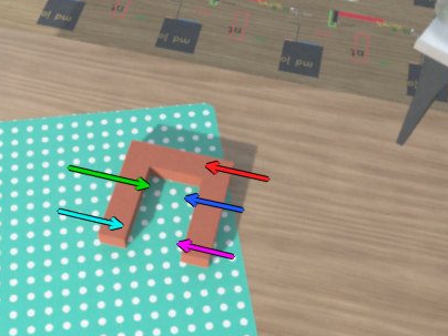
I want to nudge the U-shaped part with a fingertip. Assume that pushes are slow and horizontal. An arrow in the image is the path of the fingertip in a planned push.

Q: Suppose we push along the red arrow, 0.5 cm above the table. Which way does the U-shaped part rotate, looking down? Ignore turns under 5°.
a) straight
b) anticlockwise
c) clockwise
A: b
